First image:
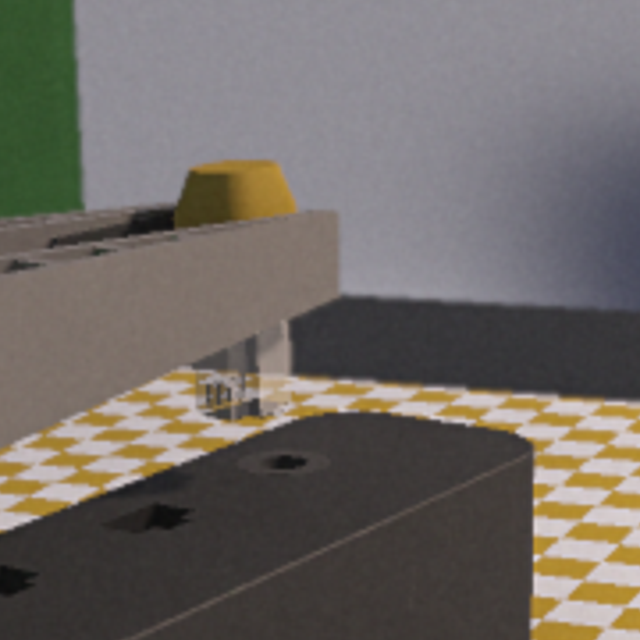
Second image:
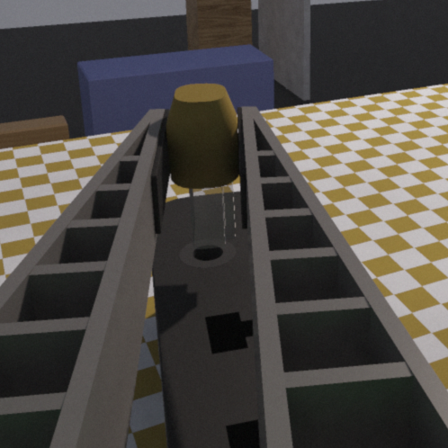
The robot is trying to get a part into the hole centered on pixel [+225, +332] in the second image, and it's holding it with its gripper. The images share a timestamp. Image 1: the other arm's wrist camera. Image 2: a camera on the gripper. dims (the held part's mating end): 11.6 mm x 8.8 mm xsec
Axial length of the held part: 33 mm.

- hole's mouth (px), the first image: (146, 518)
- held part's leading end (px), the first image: (244, 409)
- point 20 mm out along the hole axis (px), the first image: (140, 368)
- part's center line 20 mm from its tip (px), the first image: (237, 264)
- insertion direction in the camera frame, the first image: [0.05, 0.95, 0.31]
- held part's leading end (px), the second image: (209, 235)
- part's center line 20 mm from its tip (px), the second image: (204, 151)
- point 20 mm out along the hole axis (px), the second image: (222, 243)
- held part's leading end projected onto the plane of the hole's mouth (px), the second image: (211, 272)
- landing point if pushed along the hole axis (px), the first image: (246, 477)

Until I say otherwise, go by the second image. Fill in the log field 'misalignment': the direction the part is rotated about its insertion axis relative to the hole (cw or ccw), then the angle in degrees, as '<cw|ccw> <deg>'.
cw 8

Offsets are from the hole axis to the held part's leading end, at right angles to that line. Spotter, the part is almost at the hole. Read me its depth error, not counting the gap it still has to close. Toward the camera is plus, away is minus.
-21.8 mm

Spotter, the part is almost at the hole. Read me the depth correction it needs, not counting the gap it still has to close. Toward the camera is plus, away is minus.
+21.8 mm

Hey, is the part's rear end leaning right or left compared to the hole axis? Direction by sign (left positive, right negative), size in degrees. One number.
1

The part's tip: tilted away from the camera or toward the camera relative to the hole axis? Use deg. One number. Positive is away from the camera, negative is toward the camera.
0
